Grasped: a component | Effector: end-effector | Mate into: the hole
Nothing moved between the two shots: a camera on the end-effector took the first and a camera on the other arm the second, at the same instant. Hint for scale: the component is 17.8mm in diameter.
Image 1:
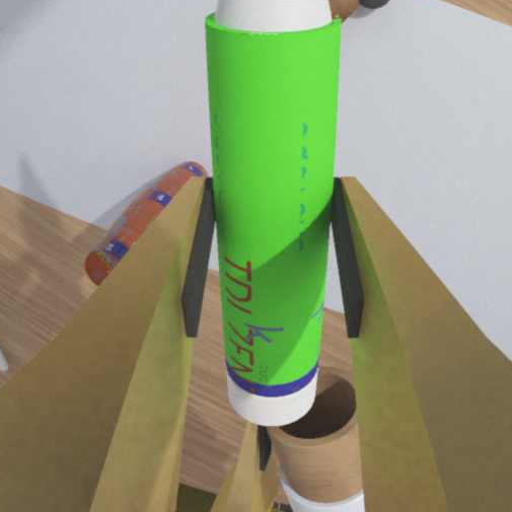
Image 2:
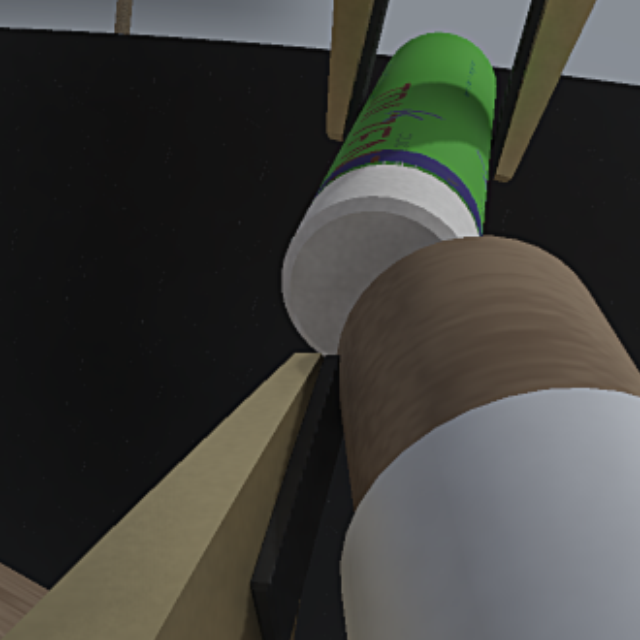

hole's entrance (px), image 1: (314, 404)
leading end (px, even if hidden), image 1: (271, 393)
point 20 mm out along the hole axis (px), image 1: (298, 342)
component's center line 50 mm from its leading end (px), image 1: (273, 188)
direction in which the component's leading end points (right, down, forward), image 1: [0.02, 0.89, 0.45]
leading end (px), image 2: (376, 294)
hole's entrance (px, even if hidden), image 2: (470, 358)
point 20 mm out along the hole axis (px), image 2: (437, 262)
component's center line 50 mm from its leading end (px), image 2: (425, 133)
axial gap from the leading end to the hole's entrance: 7 mm
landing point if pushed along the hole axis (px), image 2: (384, 332)
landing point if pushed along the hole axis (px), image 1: (278, 413)
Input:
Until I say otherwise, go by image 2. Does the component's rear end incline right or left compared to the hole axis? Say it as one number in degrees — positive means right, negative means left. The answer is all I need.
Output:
12
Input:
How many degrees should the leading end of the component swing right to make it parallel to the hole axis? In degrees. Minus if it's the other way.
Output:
12
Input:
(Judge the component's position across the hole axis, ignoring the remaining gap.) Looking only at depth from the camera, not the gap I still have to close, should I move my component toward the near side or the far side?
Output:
Toward the far side.
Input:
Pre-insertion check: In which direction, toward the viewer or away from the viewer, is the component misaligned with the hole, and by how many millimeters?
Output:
Toward the viewer, 5 mm
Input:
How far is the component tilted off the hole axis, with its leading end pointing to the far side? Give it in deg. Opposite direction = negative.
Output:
-4
